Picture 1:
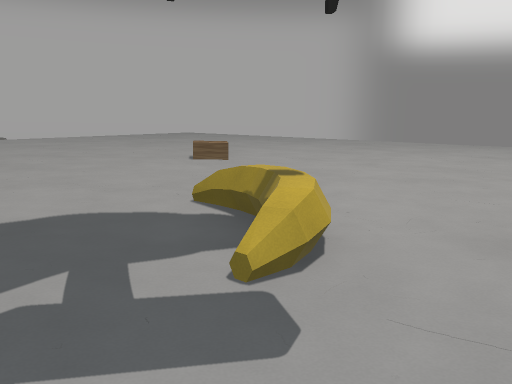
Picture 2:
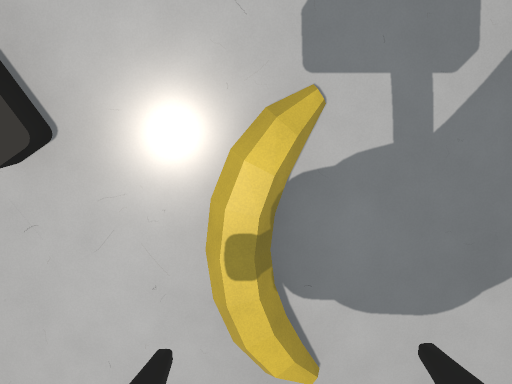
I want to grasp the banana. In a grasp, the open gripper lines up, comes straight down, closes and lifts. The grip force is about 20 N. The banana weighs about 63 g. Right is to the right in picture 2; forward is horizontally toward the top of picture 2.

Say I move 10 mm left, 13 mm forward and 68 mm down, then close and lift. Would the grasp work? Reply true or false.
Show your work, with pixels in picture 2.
Open fingertips: [175, 238] and [339, 234]
Their height above the table: 30 mm
Way in: clear.
Between the pads: nothing. They close 5 mm short of it.
Answer: false

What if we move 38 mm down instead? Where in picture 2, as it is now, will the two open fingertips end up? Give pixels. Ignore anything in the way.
[190, 298] and [381, 294]

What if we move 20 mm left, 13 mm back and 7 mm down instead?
[110, 382] and [339, 377]

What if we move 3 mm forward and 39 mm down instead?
[190, 289] and [381, 284]

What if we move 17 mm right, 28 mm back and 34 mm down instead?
[239, 375] and [428, 371]

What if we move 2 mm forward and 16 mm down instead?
[181, 321] and [400, 316]

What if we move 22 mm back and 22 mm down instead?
[186, 379] and [390, 375]

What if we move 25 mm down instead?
[185, 314] and [392, 310]
